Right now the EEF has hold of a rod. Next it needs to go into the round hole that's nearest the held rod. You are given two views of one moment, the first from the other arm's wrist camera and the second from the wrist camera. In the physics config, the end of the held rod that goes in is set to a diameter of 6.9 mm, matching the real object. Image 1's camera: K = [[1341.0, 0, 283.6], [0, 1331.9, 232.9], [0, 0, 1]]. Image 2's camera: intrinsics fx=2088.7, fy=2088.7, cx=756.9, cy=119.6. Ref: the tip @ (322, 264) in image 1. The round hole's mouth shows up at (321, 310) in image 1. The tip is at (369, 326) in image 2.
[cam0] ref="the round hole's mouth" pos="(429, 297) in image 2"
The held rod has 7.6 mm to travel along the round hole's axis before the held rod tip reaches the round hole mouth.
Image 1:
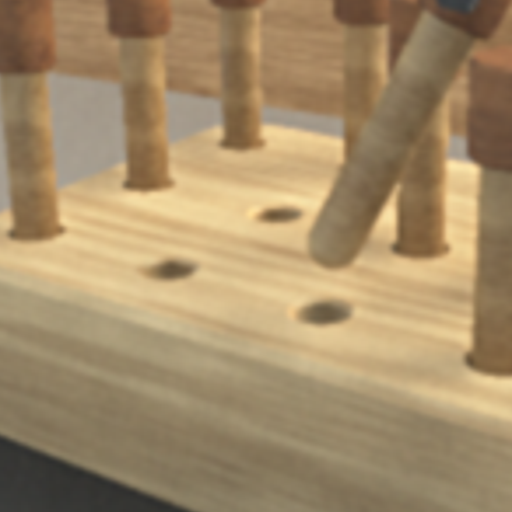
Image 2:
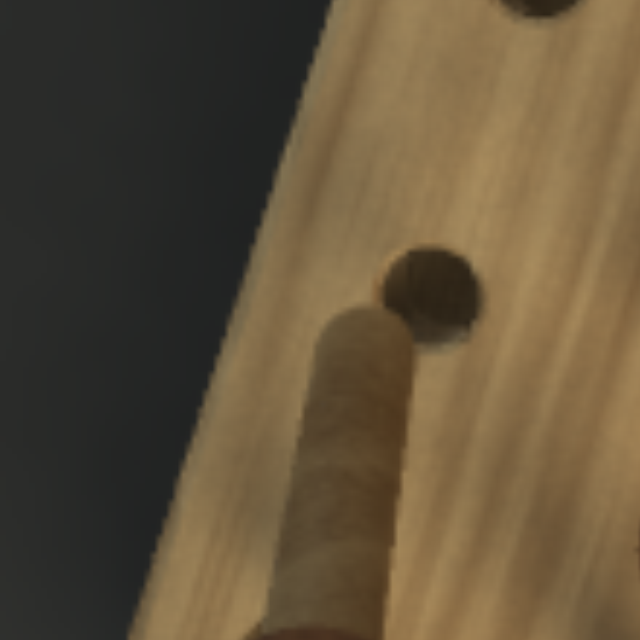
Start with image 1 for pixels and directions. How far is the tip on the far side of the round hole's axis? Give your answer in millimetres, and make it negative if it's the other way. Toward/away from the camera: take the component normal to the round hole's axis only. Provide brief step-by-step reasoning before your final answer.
Image 1: tip at (322, 264), round hole at (321, 310)
Image 2: tip at (369, 326), round hole at (429, 297)
Let g be the gap along the axis, d the offset away from image 1's camera, and s the offset to the right in image 1
s ≈ 0.1 mm
In image 1 it looks 5.7 mm out along the axis: 0.91 g + 0.42 d = 5.7
In image 2 it looks 4.5 mm out along the axis: 0.25 g - 0.89 d + 0.38 s = 4.5
Solving: g = 7.6 mm, d = -2.9 mm
So: -2.9

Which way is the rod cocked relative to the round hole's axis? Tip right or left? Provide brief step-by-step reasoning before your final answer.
Tip at (322, 264)
30 mm back along its center line: (435, 53)
If it were straight, that would be at (320, 28)
The difference has a component of 114.8 px right
At about 8.62 px/mm, that's 114.8 / 8.62 = 13.3 mm
Its back end leans asin(13.3 / 30) = 26° that way, so its tip points left
So: left
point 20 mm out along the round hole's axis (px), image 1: (320, 163)
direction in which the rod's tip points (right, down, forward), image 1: [-0.43, 0.83, 0.35]
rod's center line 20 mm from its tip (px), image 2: (340, 516)
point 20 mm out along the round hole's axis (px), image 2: (365, 347)
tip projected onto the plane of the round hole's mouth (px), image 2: (393, 308)
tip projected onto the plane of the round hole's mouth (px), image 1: (322, 319)
